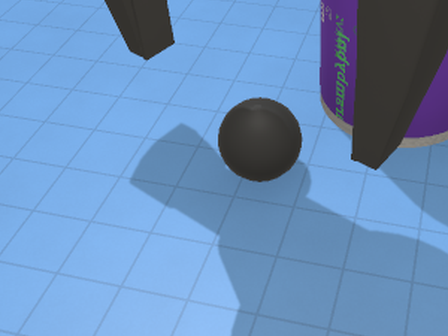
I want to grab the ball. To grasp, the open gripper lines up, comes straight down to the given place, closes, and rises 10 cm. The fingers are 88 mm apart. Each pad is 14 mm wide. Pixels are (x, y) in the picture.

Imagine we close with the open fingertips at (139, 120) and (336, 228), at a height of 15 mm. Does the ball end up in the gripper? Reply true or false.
false
